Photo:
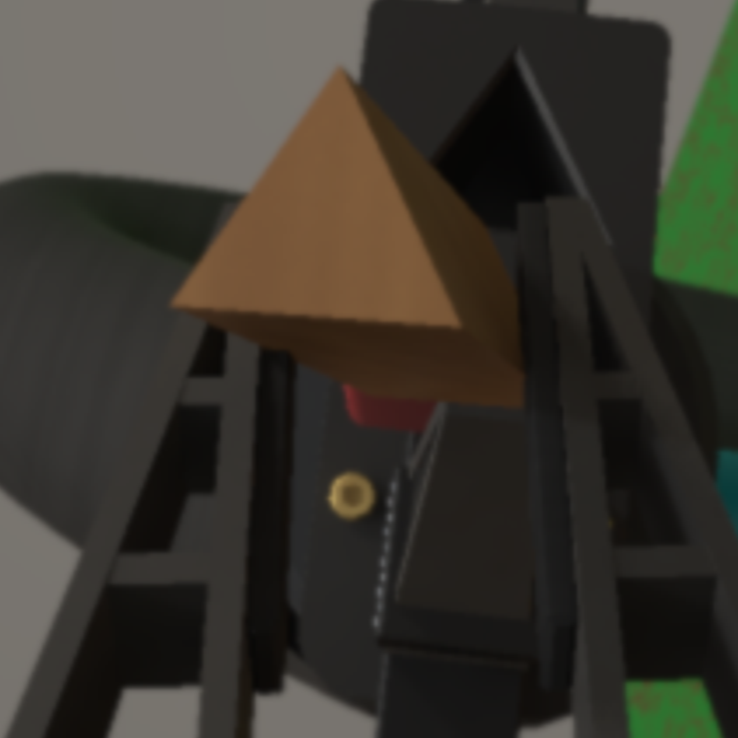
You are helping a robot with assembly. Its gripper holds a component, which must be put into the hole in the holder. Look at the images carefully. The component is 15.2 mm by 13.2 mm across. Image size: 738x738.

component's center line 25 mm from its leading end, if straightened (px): x=486, y=269
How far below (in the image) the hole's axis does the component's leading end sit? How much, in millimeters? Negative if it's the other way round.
14.6
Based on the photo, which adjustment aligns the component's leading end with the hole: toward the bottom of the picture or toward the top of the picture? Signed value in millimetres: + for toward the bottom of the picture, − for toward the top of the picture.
-14.6
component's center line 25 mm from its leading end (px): x=417, y=300
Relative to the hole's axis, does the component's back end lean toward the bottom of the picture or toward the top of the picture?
down
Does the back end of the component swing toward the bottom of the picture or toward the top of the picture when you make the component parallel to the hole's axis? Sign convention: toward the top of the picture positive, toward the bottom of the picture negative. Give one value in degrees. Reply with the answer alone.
4
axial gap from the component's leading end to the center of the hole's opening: 4.0 mm
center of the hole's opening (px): x=504, y=169
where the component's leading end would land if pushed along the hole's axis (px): x=474, y=354
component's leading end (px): x=476, y=344
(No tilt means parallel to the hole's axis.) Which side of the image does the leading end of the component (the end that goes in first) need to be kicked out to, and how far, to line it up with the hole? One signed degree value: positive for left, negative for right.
10°
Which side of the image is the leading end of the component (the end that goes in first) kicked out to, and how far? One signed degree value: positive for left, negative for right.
-10°
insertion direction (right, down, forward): [0.00, 0.33, 0.94]
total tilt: 11 degrees
